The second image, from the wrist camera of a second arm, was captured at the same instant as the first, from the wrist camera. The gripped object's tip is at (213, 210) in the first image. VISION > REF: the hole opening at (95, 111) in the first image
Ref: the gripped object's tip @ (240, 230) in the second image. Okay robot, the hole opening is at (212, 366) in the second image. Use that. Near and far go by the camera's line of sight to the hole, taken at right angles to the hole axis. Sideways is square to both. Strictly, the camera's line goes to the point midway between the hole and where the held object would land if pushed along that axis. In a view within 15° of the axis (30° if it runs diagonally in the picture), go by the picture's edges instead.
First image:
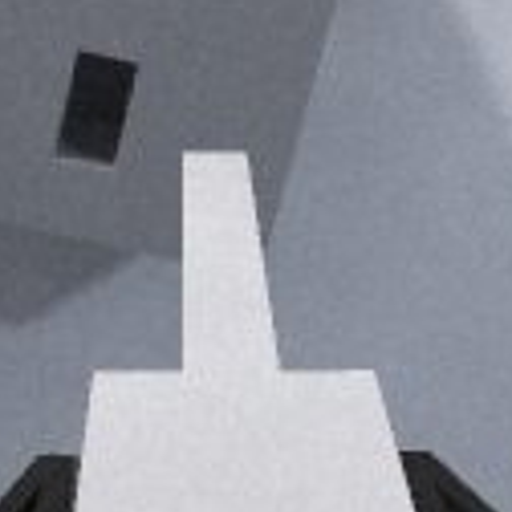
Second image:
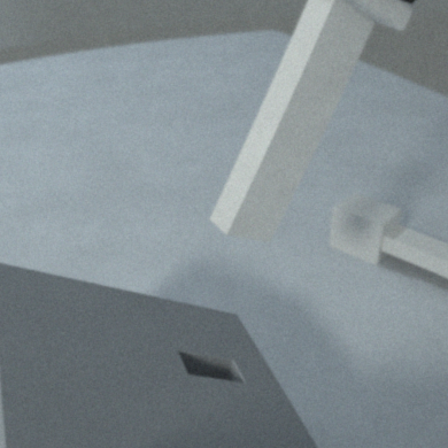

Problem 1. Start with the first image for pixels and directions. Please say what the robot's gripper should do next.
Roll the gripped object 14° clockwise, as seen from its tail end. Move the gripped object 19.7 mm left and 3.1 mm toward the camera. Then guide it straight in.
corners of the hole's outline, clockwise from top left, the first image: (77, 50), (139, 65), (113, 170), (53, 156)
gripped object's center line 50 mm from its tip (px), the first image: (224, 370)
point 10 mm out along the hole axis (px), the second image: (226, 339)
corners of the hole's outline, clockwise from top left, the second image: (178, 350), (232, 360), (245, 382), (189, 373)
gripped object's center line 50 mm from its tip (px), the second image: (312, 77)
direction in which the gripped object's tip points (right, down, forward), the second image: [-0.35, 0.83, 0.44]
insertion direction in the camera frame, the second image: [-0.35, 0.83, 0.44]
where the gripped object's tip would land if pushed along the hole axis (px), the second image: (192, 327)
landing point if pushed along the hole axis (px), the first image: (208, 137)
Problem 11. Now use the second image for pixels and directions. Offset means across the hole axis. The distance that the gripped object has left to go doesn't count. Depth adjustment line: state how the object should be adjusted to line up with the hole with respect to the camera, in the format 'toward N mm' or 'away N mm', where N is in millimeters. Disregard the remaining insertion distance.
toward 16.6 mm
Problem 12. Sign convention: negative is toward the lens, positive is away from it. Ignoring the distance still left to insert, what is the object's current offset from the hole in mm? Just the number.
16.6
